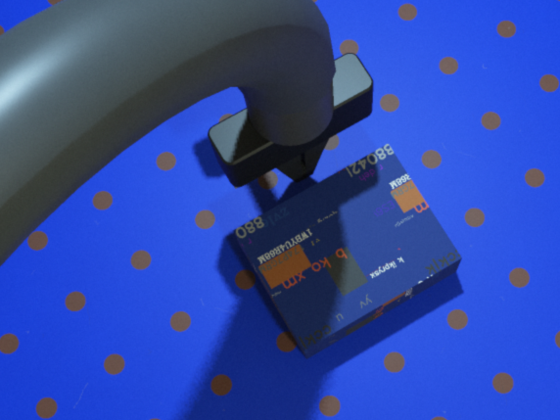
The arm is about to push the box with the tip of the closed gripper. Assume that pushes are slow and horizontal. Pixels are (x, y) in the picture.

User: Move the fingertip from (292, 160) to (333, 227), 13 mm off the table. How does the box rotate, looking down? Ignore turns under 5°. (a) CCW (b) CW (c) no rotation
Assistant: c

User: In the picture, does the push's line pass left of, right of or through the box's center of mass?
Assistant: Through it

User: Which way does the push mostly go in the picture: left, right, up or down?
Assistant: down
